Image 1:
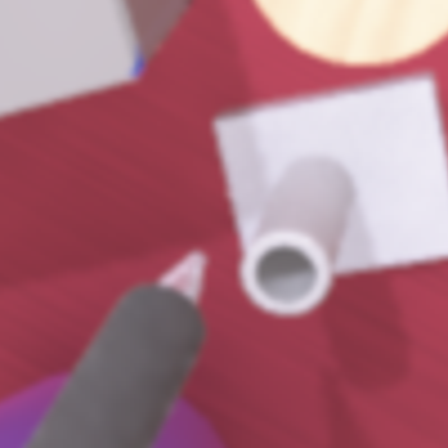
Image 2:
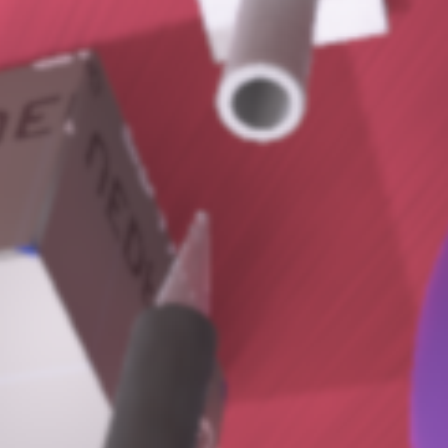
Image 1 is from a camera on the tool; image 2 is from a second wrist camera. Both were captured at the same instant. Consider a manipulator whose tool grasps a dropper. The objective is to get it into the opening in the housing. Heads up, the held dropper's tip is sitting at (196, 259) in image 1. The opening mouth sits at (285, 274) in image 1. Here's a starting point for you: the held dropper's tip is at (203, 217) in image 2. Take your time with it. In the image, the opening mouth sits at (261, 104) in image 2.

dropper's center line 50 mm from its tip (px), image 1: (100, 429)
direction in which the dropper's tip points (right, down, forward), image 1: [0.28, -0.41, 0.87]
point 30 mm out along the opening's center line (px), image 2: (235, 251)
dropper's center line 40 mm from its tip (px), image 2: (152, 437)
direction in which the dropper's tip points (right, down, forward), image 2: [0.20, -0.78, 0.59]
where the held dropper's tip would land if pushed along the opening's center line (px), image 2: (214, 163)
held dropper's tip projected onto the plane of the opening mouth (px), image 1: (213, 225)
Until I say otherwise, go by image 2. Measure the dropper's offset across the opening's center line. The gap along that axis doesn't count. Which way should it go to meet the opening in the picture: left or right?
Right
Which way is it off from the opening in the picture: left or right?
Left
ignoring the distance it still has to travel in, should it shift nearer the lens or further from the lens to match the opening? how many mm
nearer the lens, 10.2 mm
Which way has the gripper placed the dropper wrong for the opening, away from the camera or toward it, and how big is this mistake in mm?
Away from the camera, 10.2 mm.
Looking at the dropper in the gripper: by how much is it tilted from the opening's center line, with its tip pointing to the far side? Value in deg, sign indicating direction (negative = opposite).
-1
